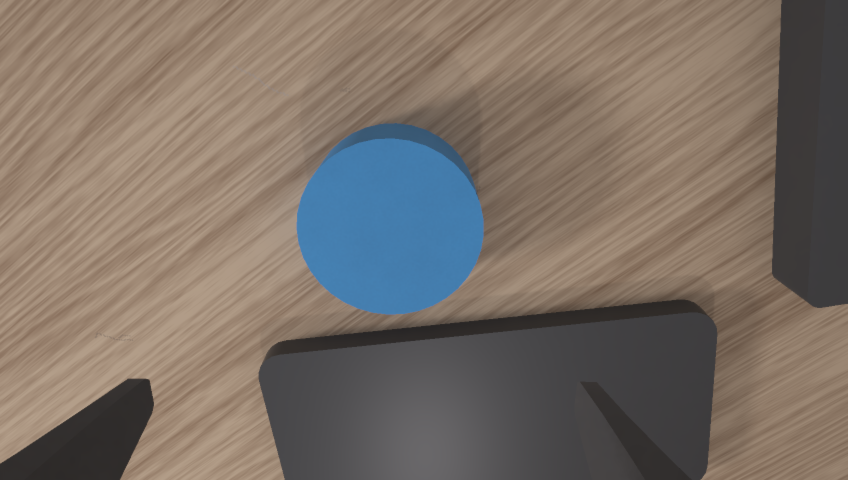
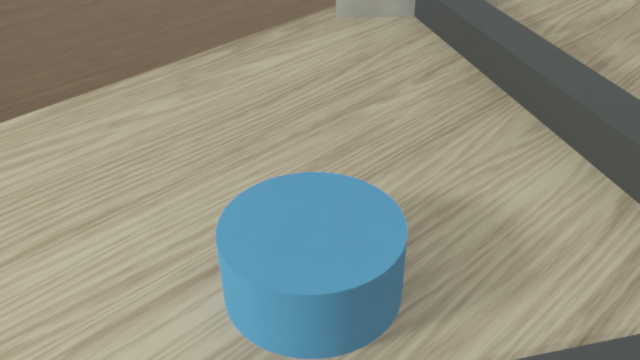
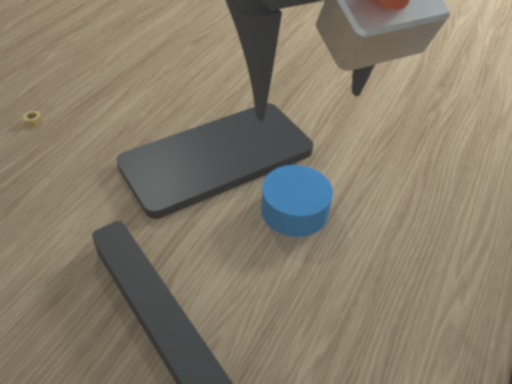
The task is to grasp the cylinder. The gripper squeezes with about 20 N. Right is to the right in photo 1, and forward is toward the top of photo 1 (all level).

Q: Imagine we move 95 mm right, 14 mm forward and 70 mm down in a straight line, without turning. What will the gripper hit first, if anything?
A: Nothing
